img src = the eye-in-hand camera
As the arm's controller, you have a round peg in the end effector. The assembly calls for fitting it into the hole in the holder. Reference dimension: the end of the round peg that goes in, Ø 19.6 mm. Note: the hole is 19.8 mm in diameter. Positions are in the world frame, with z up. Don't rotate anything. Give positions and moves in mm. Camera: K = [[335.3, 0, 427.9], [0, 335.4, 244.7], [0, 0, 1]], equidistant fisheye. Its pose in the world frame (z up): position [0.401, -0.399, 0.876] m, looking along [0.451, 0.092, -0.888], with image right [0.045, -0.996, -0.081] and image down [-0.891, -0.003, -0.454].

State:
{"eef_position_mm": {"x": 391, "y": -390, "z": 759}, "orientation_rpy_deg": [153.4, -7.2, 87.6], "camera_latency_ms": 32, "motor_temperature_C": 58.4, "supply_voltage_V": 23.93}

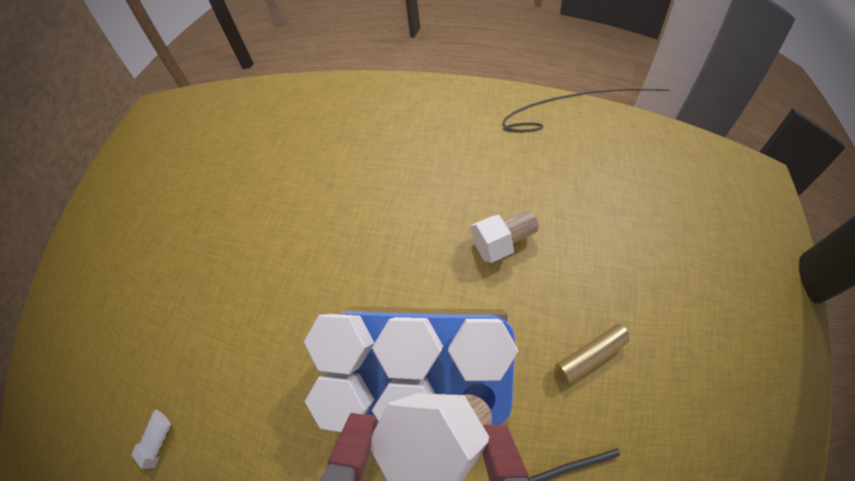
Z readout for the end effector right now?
759 mm

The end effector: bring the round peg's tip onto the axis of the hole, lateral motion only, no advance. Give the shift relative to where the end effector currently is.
{"x": -9, "y": -7, "z": -3}

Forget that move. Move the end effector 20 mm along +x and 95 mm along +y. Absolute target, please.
{"x": 411, "y": -295, "z": 759}
